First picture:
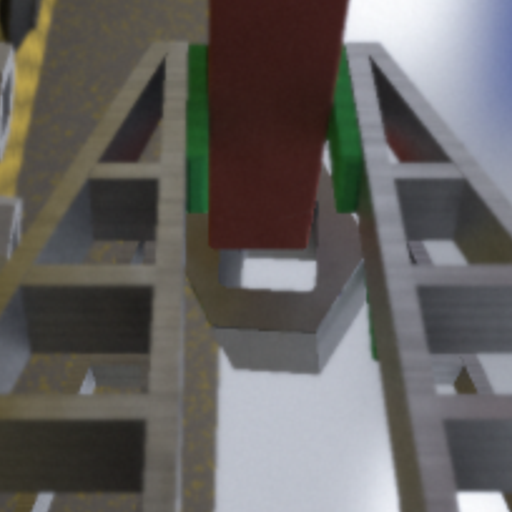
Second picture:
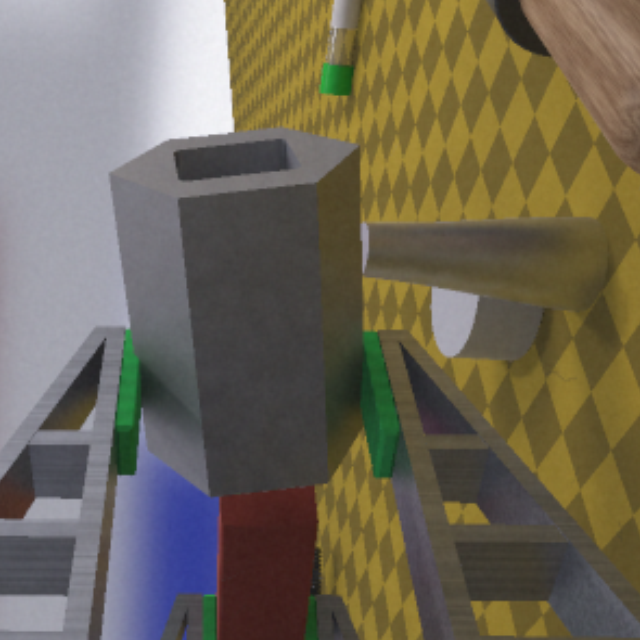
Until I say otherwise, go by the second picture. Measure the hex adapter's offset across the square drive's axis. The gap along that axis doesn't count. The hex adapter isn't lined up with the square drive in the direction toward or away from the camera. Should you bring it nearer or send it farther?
Farther
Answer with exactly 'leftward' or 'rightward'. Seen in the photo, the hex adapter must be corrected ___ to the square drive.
rightward
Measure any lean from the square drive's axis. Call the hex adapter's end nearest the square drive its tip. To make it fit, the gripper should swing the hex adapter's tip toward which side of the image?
Left
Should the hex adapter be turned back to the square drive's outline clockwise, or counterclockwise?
clockwise
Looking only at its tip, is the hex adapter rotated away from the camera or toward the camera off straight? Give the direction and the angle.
Toward the camera, 10°
